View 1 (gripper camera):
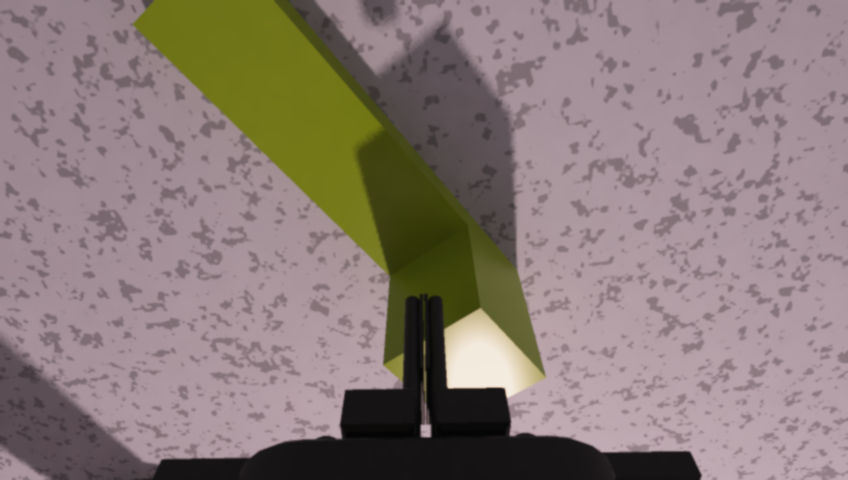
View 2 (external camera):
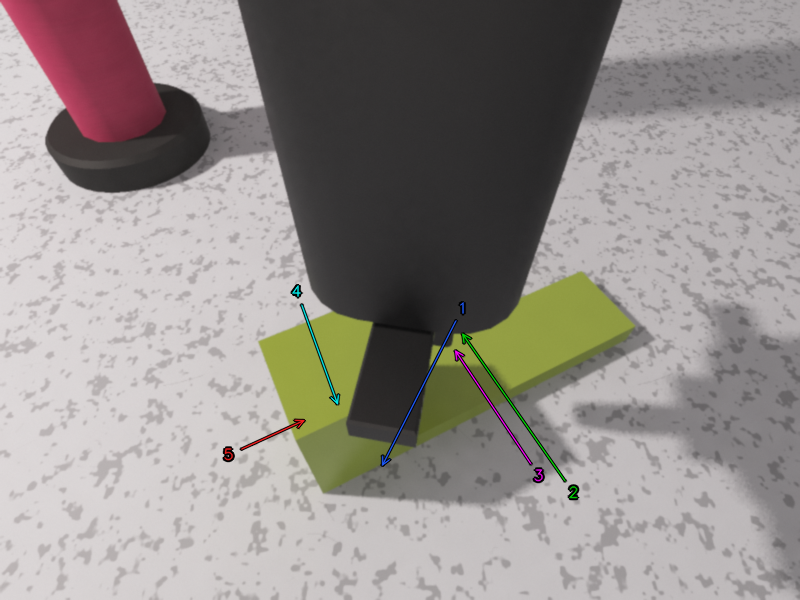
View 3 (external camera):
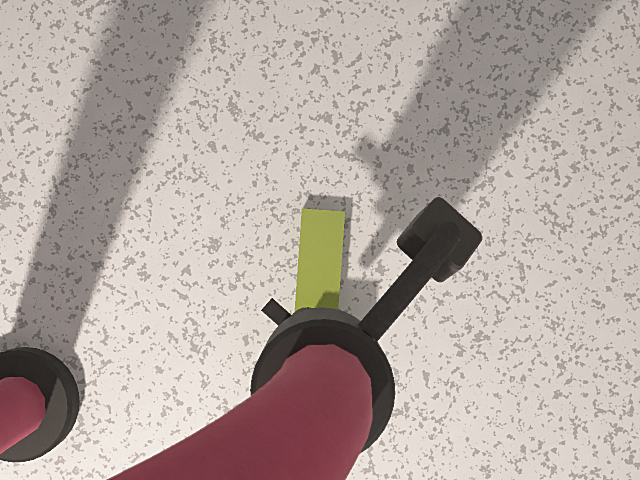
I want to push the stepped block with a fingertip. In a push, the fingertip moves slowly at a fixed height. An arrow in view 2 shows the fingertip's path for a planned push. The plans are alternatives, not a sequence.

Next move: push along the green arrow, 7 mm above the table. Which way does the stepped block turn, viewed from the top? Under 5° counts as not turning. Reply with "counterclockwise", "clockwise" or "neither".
counterclockwise

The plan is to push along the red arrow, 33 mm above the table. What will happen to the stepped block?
It slides along with almost no turn.
